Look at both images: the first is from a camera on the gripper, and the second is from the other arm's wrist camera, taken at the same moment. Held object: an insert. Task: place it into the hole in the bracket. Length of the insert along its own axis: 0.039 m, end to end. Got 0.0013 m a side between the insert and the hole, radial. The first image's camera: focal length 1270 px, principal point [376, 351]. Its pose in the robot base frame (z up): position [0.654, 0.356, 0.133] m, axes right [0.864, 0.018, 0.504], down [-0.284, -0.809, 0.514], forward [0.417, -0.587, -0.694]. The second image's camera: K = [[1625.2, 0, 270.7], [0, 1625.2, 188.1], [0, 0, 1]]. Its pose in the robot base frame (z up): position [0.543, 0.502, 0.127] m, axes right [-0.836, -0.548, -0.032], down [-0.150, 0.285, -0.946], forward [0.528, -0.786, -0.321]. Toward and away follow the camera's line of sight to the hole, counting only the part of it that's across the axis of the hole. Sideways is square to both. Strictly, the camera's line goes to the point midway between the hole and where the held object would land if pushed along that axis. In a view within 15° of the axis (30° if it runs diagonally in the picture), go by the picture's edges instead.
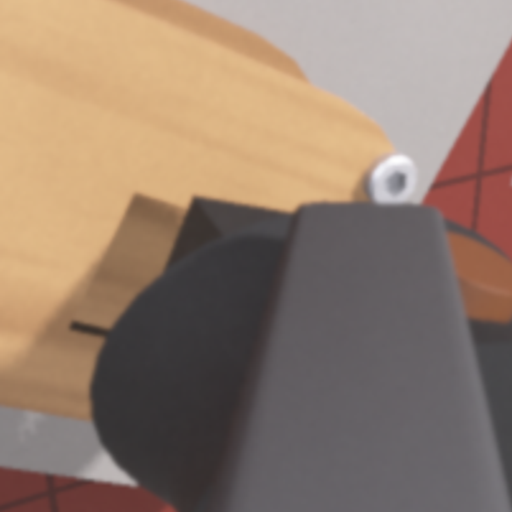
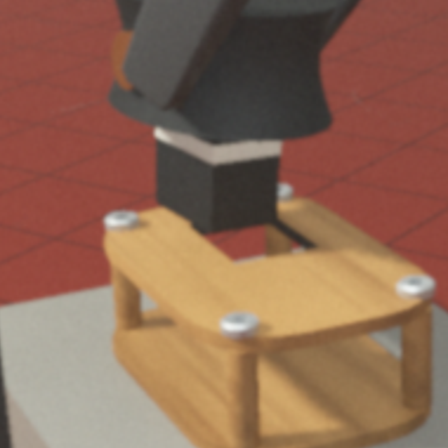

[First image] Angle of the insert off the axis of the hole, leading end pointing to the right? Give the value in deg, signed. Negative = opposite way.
4
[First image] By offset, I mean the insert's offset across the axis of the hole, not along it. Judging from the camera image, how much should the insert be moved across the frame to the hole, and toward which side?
6 mm toward the left
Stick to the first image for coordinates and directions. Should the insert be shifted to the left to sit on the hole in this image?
Yes
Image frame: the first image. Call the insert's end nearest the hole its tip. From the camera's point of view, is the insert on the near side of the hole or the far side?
The near side.
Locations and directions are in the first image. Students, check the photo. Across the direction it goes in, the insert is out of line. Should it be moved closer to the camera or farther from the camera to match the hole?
Farther
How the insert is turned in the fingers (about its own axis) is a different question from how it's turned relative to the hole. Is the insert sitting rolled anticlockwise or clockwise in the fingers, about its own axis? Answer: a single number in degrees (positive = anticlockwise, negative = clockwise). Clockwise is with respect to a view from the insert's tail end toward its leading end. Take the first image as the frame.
-26
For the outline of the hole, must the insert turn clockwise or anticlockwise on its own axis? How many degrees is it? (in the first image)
Clockwise, 8°
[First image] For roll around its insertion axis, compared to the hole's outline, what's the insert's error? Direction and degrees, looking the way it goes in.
Counterclockwise 8°
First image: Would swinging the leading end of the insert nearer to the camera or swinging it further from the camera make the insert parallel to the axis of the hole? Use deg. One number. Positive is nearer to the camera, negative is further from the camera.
-2
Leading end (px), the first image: [250, 262]
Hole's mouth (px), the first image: [191, 286]
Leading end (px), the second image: [215, 214]
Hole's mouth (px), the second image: [252, 236]
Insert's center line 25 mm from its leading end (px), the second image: [219, 73]
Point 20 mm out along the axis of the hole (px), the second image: [248, 126]
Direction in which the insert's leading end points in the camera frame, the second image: [-0.04, 0.95, 0.30]
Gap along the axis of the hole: 4 mm
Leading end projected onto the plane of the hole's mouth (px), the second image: [216, 238]
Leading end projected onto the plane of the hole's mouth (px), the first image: [231, 242]
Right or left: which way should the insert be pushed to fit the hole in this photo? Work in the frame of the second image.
It should be pushed to the right.
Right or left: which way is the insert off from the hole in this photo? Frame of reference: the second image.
It's off to the left.
